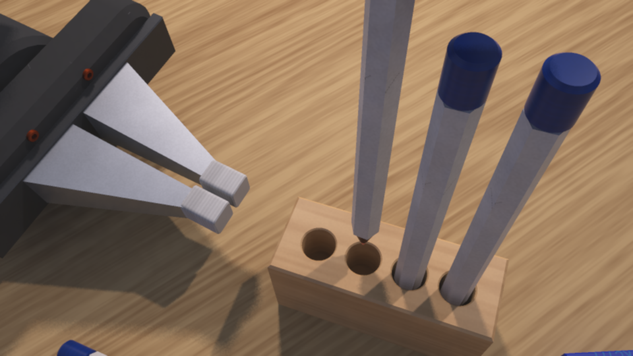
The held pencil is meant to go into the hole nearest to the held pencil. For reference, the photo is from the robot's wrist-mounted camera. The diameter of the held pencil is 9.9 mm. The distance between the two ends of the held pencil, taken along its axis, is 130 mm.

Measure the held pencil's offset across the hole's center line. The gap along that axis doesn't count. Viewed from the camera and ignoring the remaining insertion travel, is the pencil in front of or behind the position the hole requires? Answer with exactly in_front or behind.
behind

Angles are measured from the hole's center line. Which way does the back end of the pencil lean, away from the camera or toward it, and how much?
Away from the camera, 2 degrees.

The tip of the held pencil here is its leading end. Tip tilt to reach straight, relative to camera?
2° away from the camera.

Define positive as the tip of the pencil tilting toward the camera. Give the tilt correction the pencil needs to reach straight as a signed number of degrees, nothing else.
-2
